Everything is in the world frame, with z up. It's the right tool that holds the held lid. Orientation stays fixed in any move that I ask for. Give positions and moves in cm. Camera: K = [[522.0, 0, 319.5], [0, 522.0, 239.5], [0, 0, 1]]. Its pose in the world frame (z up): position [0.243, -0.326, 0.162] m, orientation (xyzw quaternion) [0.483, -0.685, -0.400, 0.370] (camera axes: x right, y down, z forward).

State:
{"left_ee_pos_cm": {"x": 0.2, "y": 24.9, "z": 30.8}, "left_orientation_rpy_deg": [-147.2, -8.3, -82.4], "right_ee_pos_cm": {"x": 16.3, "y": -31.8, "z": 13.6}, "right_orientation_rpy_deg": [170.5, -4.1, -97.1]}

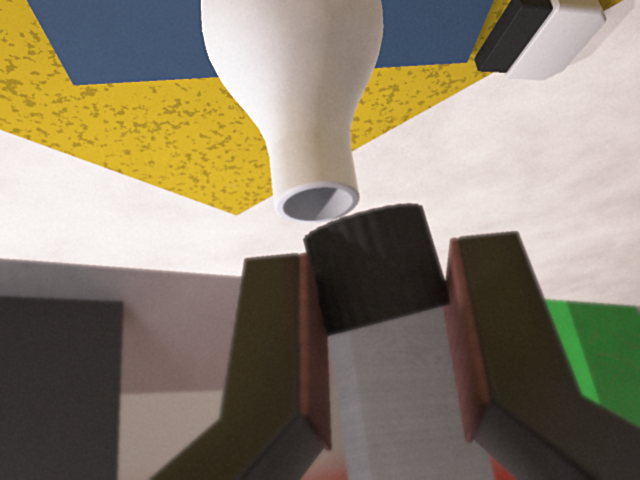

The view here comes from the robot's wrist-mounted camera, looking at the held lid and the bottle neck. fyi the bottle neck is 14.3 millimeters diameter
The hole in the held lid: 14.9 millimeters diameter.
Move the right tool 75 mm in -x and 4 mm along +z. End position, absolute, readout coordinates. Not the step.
{"x": 8.8, "y": -31.8, "z": 14.0}
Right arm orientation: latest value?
[170.5, -4.1, -97.1]
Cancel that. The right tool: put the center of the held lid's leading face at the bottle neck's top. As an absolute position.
{"x": 16.6, "y": -31.2, "z": 13.2}
